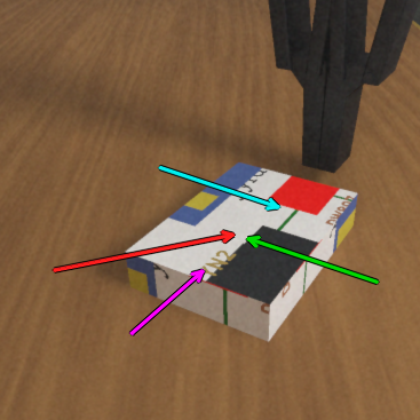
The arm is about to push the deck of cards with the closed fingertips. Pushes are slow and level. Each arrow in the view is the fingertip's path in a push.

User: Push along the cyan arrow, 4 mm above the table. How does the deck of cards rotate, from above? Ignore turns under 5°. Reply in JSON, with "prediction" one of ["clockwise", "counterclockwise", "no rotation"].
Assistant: {"prediction": "clockwise"}
